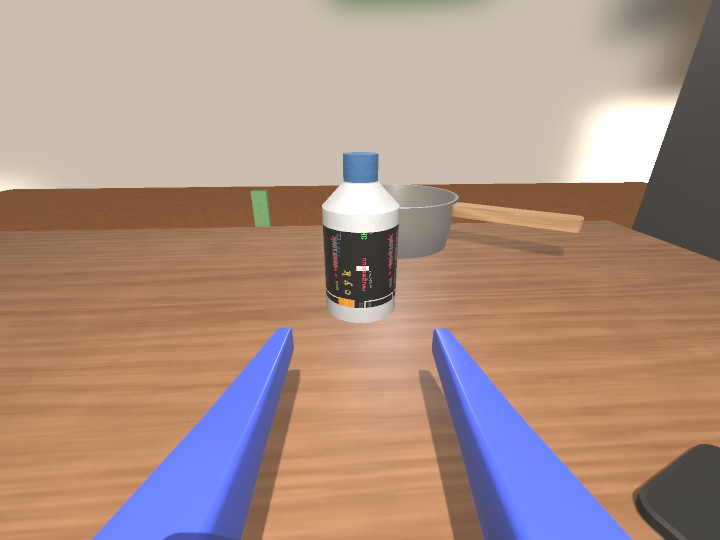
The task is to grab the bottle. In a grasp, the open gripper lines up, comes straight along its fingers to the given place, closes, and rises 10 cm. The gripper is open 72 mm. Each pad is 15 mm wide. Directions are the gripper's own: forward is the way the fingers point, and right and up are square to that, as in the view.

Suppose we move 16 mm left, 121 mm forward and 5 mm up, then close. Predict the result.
A finger hits the bottle on the way in.
